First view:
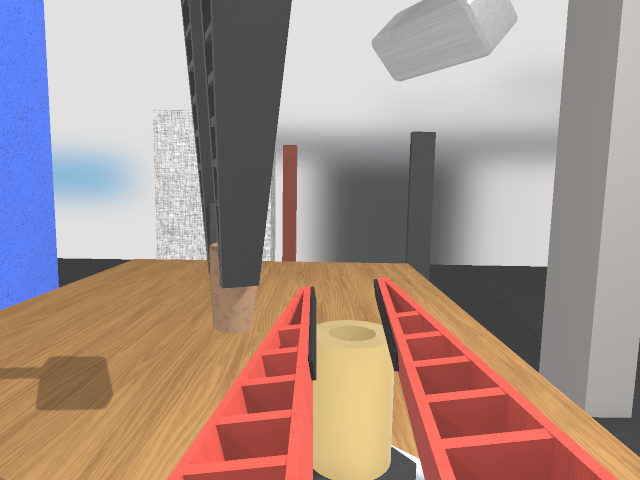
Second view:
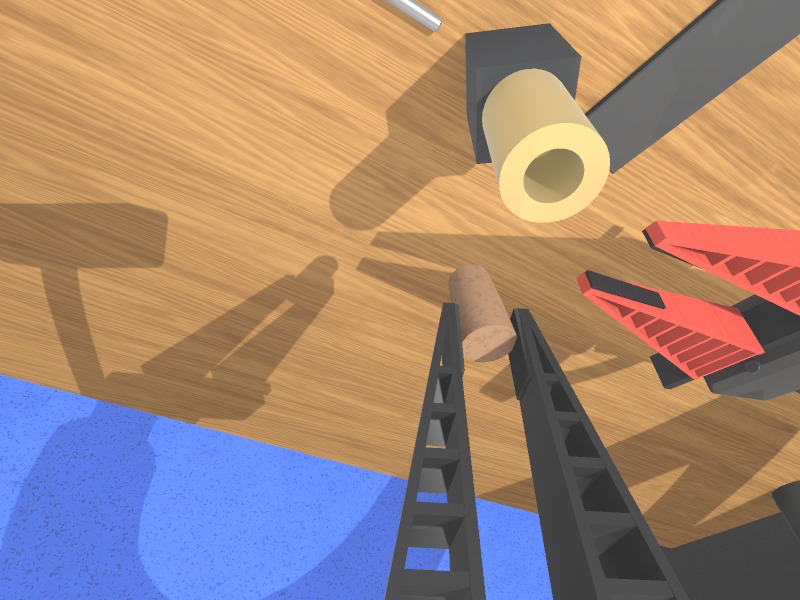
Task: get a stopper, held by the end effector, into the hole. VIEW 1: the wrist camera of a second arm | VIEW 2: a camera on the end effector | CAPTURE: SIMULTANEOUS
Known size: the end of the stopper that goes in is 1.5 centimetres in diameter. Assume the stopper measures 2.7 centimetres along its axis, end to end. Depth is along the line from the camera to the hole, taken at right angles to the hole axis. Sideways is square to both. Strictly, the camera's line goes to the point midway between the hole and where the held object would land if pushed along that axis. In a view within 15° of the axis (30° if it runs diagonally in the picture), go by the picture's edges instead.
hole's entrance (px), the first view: [352, 332]
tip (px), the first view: [233, 324]
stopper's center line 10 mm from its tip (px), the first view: [233, 296]
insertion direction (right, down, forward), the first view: [-0.02, 0.99, 0.12]
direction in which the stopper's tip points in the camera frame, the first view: [-0.07, 0.97, 0.24]
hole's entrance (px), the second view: [553, 177]
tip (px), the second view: [468, 280]
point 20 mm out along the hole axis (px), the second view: [572, 218]
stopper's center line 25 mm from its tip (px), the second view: [487, 339]
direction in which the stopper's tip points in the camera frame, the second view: [-0.11, -0.70, 0.71]
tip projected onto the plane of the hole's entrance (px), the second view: [467, 275]
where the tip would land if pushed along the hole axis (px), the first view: [233, 330]

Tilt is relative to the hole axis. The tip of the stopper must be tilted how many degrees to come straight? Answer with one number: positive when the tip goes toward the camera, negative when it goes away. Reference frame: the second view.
-3°

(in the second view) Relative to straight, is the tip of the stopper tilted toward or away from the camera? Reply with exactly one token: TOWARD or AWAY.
TOWARD

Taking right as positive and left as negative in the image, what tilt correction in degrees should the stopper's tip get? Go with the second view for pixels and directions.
7°

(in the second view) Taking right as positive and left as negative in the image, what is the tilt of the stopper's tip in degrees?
-7°

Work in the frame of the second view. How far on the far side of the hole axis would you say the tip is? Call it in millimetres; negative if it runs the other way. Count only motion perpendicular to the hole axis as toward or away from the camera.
25.9

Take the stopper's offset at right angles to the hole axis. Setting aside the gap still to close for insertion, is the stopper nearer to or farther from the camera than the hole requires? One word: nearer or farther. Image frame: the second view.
farther

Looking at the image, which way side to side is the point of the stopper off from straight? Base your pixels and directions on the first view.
Left

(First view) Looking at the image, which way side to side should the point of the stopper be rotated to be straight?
Right
